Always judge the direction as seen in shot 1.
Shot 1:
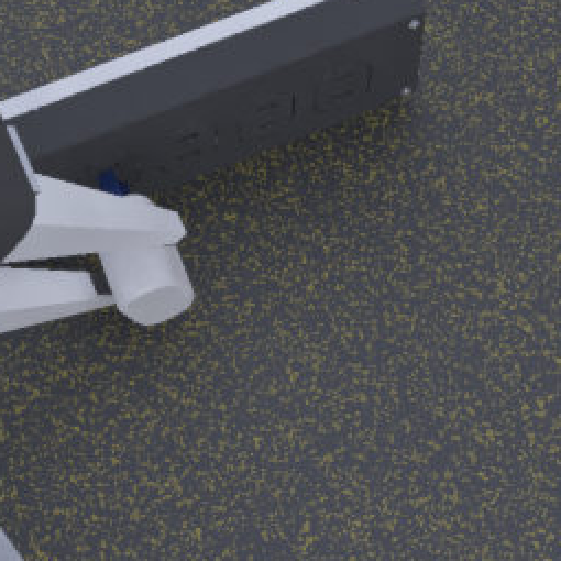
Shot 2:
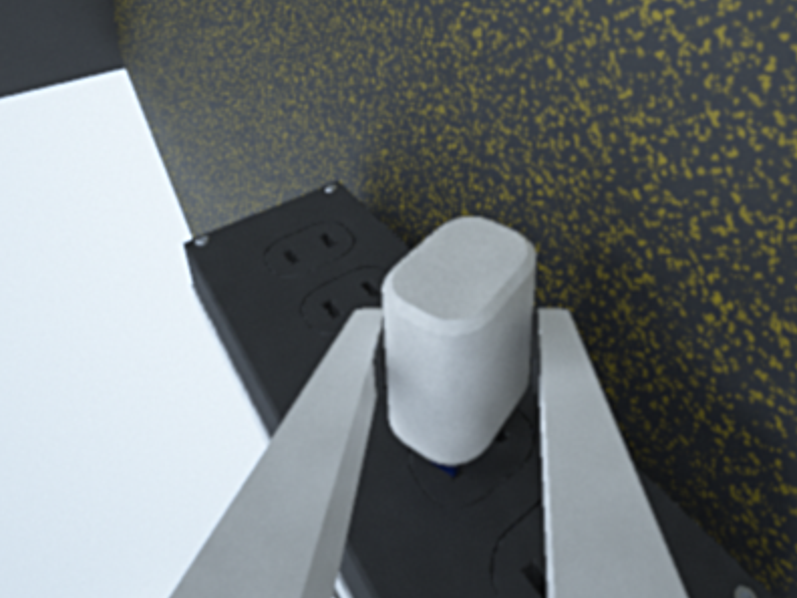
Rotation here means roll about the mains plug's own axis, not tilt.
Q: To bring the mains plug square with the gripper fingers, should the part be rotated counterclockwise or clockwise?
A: counterclockwise

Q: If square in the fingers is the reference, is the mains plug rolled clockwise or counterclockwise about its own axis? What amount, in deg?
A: clockwise, 31°
